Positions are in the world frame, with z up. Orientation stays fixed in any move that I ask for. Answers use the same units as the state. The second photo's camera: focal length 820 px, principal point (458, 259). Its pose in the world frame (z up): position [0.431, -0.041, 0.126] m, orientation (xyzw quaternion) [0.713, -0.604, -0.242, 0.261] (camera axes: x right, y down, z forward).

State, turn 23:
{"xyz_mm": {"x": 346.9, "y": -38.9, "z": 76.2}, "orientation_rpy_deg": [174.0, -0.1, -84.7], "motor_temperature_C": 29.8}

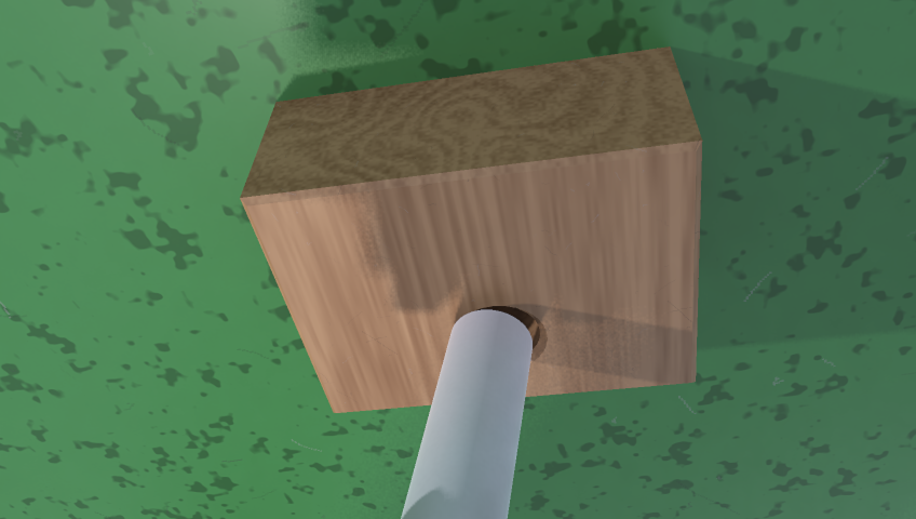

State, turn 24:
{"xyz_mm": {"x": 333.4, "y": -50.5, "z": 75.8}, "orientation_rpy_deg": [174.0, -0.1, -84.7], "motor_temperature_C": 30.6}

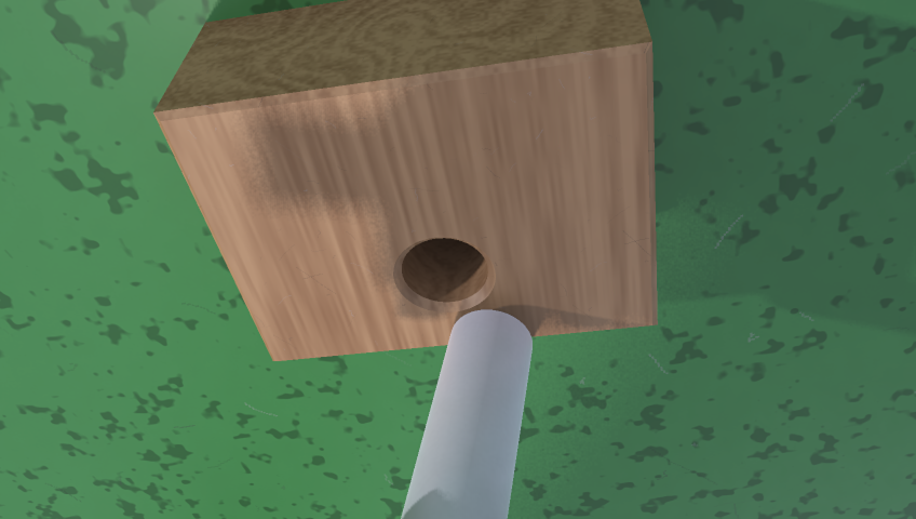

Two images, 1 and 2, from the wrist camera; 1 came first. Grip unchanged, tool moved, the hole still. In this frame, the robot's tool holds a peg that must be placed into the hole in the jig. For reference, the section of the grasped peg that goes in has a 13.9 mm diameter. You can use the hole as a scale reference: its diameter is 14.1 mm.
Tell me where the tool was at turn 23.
{"x": 346.9, "y": -38.9, "z": 76.2}
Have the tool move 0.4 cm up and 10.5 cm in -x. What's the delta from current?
{"x": -105.0, "y": 0.0, "z": 4.0}
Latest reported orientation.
[174.0, -0.1, -84.7]
